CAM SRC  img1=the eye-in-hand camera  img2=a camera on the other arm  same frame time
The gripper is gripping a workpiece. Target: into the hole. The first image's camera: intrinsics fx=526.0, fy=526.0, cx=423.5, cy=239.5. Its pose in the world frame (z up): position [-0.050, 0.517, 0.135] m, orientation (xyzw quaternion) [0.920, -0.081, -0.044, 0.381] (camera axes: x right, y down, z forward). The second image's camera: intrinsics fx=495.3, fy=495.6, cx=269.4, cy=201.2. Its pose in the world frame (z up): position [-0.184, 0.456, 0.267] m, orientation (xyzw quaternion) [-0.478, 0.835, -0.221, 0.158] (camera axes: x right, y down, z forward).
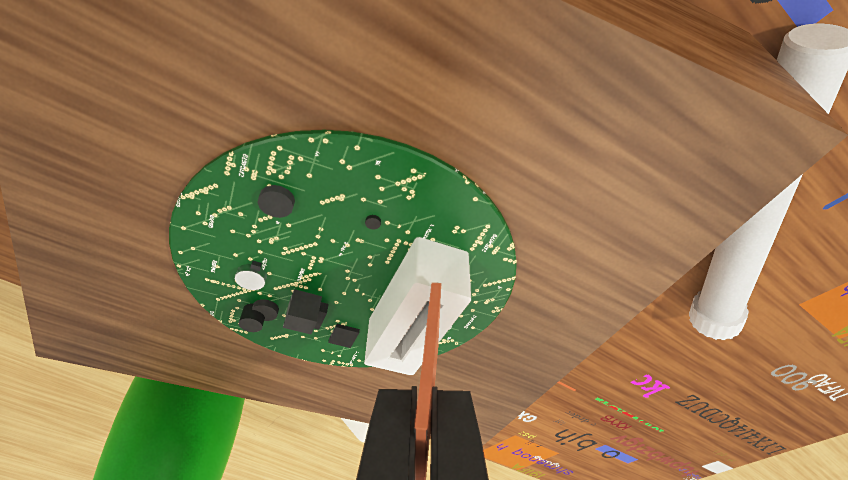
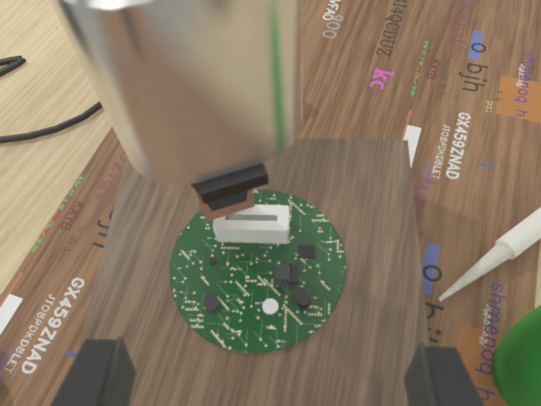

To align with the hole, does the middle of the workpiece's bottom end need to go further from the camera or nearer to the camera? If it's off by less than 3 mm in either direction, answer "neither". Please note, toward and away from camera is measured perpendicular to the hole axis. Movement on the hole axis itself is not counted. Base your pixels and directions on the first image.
further
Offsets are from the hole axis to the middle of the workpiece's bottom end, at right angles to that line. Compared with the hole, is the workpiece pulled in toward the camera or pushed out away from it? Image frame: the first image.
Pulled in
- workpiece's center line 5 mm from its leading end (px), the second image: [229, 208]
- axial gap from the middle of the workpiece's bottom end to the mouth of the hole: 1.4 mm
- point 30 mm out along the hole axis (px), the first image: [408, 460]
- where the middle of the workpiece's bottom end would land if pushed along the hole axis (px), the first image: [435, 311]
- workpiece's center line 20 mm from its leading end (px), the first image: [426, 398]
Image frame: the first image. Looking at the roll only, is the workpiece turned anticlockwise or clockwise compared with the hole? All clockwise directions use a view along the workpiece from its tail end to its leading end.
anticlockwise
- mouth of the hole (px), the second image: [251, 216]
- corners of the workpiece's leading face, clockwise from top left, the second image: [205, 218], [253, 203], [254, 206], [206, 222]
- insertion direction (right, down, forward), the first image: [0.02, -0.71, 0.71]
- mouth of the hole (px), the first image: [413, 333]
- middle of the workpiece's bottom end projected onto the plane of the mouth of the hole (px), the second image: [230, 214]
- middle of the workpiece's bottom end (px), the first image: [435, 316]
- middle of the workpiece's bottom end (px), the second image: [230, 212]
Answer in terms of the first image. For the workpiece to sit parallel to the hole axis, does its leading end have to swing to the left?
yes
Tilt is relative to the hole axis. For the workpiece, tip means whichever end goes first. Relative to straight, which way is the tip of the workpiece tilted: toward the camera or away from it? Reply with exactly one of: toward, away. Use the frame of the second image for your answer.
away
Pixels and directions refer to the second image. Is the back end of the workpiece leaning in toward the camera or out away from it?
toward
